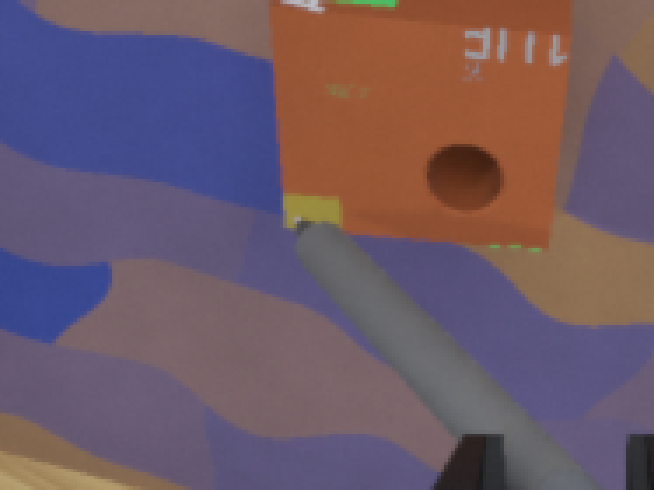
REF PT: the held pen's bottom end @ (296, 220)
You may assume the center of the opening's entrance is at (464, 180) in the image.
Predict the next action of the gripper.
Tilt the held pen's tail end 25.4 deg to the left and 17.5 deg further from the camera, pivoting on its leading end. Shift the held pen 28 mm to the right and 11 mm nearer to the camera. Then slide it straight in.

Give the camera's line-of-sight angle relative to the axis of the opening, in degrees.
30.2 deg

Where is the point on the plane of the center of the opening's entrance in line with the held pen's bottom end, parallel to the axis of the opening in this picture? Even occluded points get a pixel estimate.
(305, 189)
